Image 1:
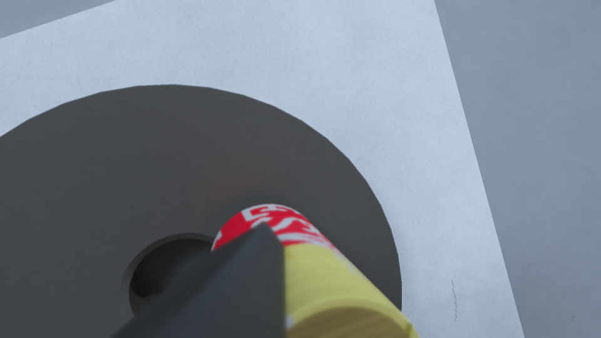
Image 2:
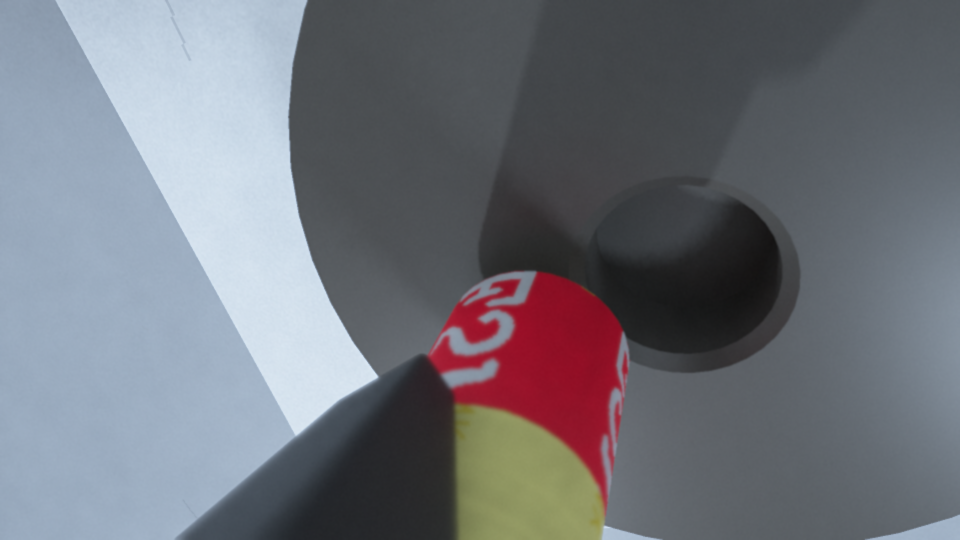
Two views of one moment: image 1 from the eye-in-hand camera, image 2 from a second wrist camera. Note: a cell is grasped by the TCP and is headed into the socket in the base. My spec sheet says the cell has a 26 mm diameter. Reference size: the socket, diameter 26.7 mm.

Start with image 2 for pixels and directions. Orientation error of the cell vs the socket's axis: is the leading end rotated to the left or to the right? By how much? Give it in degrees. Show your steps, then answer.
Leading end at (535, 351)
30 mm back along its center line: (481, 508)
If it were straight, that would be at (481, 508)
The difference has a component of 0.0 px to the right
At about 9.32 px/mm, that's 0.0 / 9.32 = 0.0 mm
Its back end leans asin(0.0 / 30) = 0° that way
Answer: 0°
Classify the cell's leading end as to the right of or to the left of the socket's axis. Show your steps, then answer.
Leading end at (535, 351), socket at (679, 281)
Gap along the axis ≈ 7.3 mm
Pushed straight in, it lands at (545, 323)
Its miss has a component of 121.6 px to the left
Scale that way ≈ 7.1 px/mm
Offset = 121.6 / 7.1 = 17.1 mm
Answer: Left
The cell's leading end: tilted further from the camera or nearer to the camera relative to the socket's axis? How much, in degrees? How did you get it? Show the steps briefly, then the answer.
If it were straight, the cell would be seen about 36° from end-on
It's seen about 36° from end-on
Its back end leans 36 - 36 = 0°
Answer: 0°
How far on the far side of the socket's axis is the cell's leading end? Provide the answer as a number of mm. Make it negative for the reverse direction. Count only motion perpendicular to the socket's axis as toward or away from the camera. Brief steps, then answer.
Image 2: leading end at (535, 351), socket at (679, 281)
Image 1: leading end at (266, 258), socket at (186, 294)
Let g be the gap along the axis, d the offset away from image 2's camera, and s the offset to the right in image 2
s ≈ -17.1 mm
In image 2 it looks 11.2 mm out along the axis: 0.48 g + 0.86 d + 0.15 s = 11.2
In image 1 it looks -5.8 mm out along the axis: 0.41 g - 0.91 d - 0.11 s = -5.8
Solving: g = 7.5 mm, d = 11.8 mm
Answer: 11.8
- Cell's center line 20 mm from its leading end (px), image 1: (286, 294)
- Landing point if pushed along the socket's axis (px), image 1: (260, 247)
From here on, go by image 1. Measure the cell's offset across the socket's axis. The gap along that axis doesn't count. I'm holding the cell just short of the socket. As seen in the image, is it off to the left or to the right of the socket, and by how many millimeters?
To the right, 20.0 mm
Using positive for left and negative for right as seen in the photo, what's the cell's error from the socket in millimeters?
-20.0 mm
